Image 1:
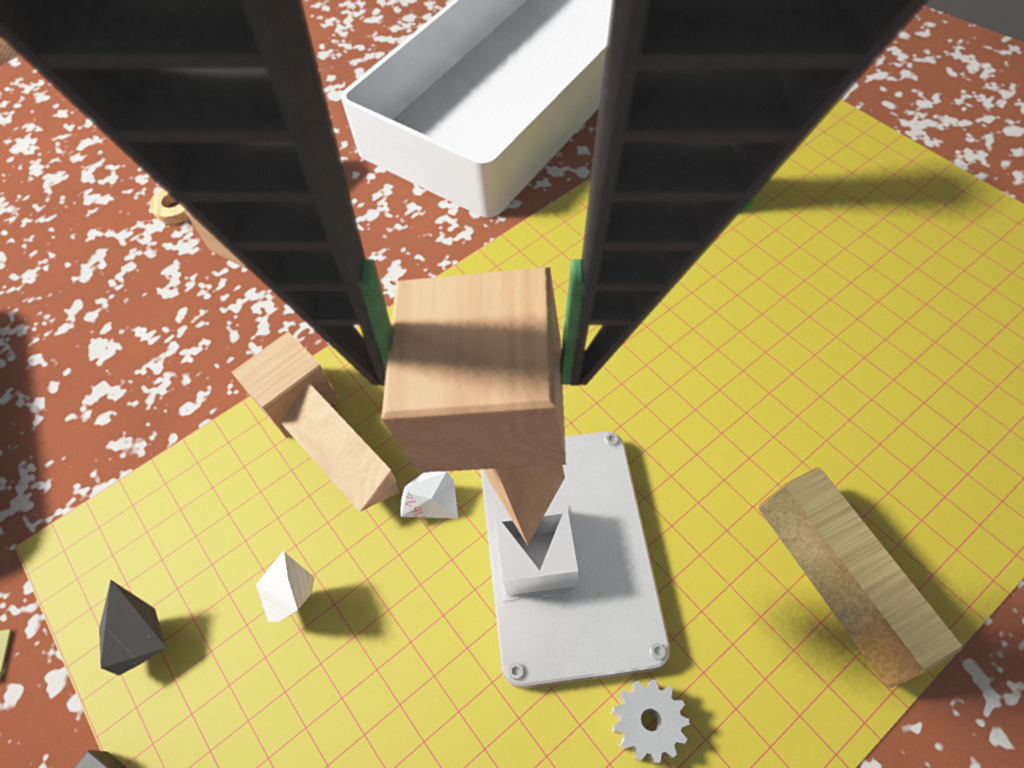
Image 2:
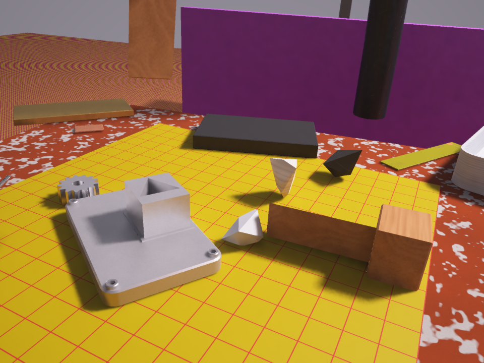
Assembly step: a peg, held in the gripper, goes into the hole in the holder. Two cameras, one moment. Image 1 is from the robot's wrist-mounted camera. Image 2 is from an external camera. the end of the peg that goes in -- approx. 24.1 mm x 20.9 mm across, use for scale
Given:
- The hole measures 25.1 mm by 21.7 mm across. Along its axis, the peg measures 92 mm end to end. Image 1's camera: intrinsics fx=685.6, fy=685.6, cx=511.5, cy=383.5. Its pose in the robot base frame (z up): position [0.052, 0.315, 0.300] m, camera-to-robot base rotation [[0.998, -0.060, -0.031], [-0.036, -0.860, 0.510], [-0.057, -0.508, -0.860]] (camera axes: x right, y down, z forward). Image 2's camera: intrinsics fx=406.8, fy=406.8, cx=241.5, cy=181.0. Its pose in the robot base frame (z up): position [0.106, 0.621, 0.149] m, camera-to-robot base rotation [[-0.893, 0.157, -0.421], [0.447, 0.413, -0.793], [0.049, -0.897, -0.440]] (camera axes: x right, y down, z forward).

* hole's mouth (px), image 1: (534, 534)
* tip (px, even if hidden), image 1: (527, 501)
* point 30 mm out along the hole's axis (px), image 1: (532, 508)
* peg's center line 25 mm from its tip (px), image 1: (516, 470)
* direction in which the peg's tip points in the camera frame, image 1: [0.14, 0.49, 0.86]
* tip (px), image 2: (147, 76)
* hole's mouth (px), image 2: (156, 187)
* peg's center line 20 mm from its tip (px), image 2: (148, 39)
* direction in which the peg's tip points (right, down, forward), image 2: [-0.12, 0.91, 0.40]
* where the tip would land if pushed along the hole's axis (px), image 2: (153, 179)
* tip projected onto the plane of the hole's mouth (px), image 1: (533, 561)

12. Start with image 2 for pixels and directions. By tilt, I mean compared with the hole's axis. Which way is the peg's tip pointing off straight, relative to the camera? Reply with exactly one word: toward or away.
toward

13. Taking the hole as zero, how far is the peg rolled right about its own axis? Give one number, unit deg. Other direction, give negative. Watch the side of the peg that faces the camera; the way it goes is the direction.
-7

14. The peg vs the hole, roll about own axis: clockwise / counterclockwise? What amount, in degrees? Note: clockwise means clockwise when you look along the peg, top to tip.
7 degrees clockwise

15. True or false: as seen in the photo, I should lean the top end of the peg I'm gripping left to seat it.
True

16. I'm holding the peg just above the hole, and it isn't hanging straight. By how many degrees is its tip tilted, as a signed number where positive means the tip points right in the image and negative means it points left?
-5°

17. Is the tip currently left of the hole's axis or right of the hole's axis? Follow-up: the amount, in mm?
1.7 mm left

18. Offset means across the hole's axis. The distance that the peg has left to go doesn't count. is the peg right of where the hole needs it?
no

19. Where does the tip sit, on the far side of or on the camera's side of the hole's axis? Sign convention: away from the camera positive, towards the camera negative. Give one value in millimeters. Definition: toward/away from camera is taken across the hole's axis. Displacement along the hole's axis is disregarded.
+10.5
